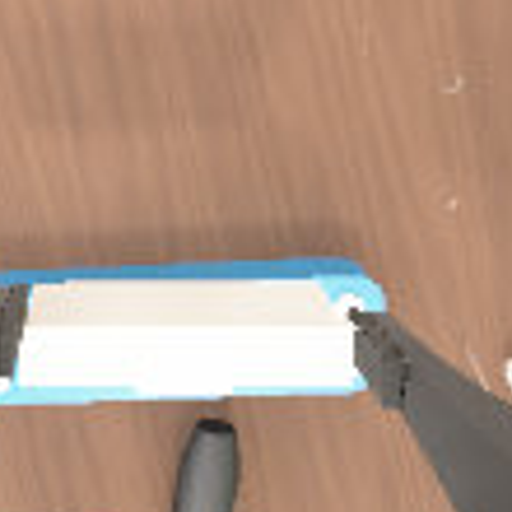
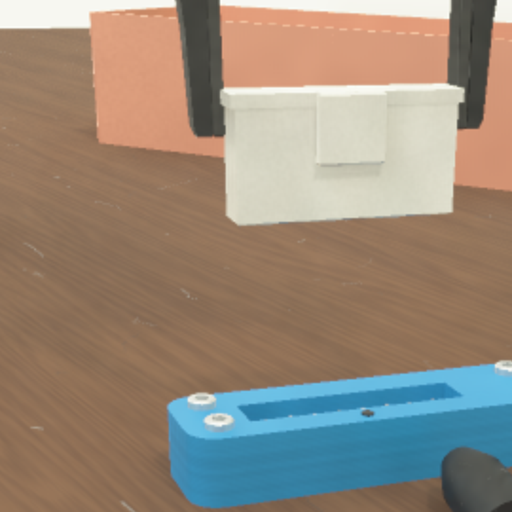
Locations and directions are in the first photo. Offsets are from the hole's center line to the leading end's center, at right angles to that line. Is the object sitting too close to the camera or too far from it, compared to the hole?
Too close
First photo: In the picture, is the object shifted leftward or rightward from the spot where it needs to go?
It's shifted rightward.
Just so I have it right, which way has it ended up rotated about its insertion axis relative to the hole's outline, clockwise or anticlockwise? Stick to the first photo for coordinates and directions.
Clockwise
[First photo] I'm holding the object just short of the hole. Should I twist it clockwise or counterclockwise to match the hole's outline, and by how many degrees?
Counterclockwise, 2 degrees.
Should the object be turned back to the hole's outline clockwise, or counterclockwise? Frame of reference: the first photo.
counterclockwise
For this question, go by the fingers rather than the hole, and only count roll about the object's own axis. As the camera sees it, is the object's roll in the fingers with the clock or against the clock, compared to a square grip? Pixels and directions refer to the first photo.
against the clock
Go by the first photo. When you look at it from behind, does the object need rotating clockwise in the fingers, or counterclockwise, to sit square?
clockwise
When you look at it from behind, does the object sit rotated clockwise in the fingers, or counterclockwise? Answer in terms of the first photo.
counterclockwise
